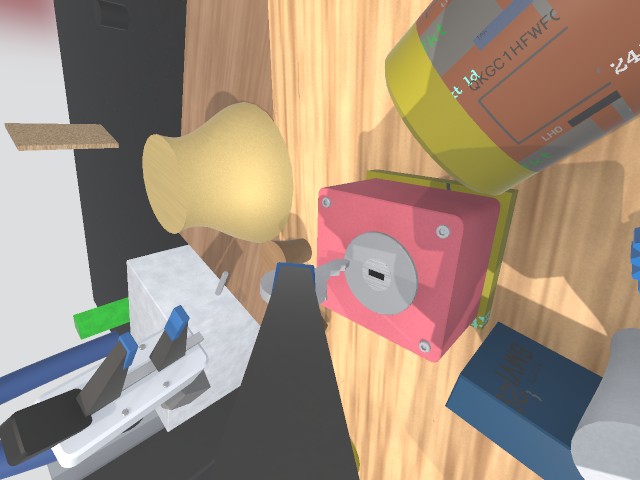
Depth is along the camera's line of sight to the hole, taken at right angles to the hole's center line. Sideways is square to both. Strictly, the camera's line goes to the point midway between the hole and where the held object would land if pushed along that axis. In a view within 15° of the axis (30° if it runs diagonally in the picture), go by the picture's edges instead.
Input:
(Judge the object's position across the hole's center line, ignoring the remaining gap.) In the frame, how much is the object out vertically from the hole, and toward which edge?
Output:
8.7 mm, toward the top edge
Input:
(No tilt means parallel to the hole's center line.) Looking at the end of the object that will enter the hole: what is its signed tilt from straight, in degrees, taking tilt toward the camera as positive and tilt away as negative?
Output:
-3°
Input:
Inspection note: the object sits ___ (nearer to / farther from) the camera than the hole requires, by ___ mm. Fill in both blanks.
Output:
Farther from, 7.2 mm
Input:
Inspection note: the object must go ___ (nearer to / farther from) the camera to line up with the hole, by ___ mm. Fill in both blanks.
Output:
Nearer to, 7.2 mm
